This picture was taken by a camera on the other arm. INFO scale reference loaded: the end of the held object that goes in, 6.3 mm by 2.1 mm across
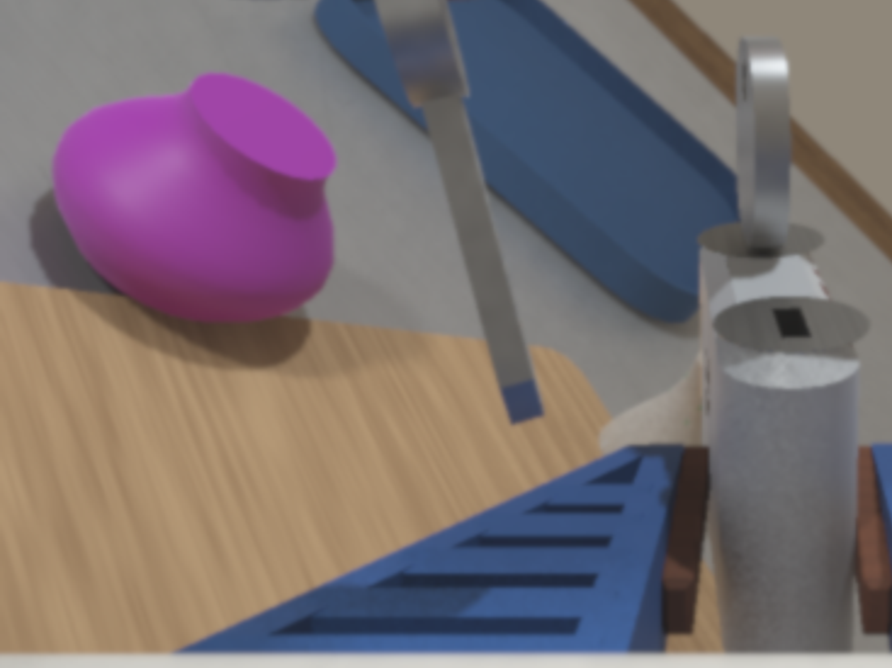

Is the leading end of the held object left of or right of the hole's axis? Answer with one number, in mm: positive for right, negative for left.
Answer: -18
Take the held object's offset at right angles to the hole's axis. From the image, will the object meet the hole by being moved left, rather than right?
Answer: No
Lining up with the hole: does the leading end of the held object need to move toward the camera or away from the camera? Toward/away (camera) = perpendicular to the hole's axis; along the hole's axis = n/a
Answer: away
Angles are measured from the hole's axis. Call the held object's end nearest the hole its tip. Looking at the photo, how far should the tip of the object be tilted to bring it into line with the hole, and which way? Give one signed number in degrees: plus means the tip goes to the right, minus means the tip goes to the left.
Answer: -13°
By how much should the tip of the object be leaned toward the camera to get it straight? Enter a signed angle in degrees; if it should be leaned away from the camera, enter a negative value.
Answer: -8°
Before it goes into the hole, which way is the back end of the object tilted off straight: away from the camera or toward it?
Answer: The back end is tilted 8° away from the camera.
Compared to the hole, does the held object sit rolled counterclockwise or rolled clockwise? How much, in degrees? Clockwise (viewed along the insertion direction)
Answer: counterclockwise, 8°
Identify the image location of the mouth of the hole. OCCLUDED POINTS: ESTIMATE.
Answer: (791, 322)
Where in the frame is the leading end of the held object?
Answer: (527, 416)
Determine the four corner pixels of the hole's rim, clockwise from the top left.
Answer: (771, 309), (800, 308), (812, 337), (781, 339)
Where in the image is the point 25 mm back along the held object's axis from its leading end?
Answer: (422, 28)
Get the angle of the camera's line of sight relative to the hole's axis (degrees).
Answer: 69°
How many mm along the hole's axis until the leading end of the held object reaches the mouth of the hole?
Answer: 1 mm
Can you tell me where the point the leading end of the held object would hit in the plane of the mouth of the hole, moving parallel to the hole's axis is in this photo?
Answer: (528, 424)
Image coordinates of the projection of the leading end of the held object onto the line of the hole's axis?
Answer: (791, 316)
